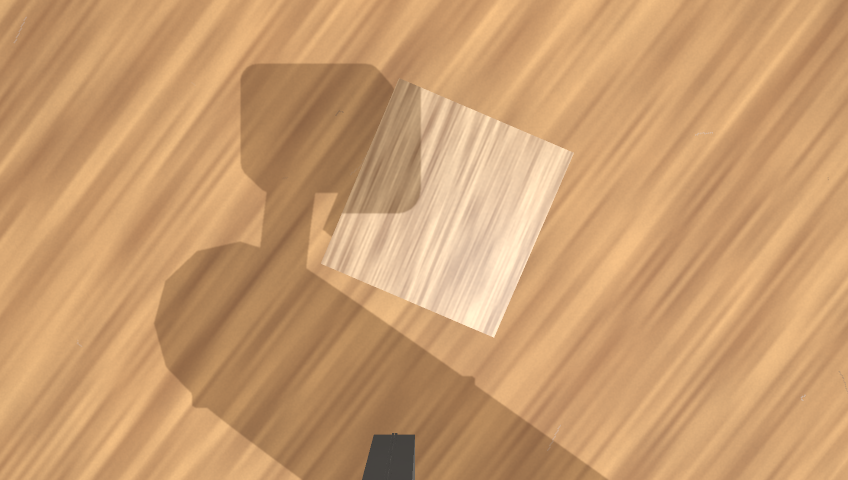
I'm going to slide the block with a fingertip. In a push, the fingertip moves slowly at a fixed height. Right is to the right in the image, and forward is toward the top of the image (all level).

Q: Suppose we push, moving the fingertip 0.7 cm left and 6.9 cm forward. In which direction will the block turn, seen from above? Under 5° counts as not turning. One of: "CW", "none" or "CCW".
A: CW

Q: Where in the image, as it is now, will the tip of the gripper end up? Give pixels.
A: [371, 229]
